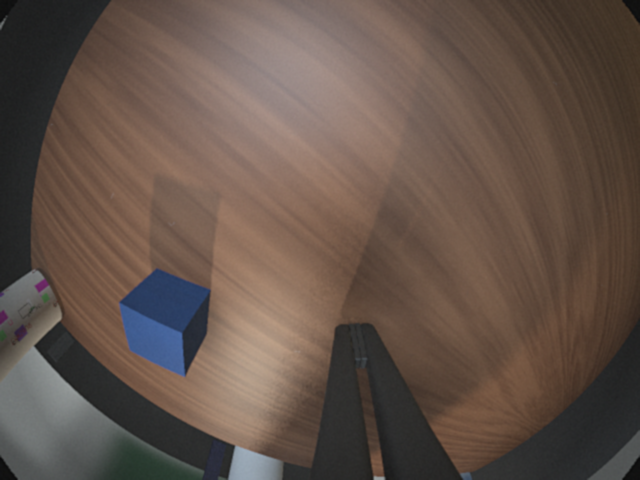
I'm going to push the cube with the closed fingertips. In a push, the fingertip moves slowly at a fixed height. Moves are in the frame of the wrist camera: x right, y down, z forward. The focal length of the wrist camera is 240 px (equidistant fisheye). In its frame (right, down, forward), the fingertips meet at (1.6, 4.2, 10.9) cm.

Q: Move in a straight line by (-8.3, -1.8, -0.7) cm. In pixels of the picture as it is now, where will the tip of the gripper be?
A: (182, 290)

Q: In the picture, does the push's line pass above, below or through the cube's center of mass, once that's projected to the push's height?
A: Above it

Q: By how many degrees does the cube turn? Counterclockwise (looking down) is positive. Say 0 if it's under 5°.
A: 48
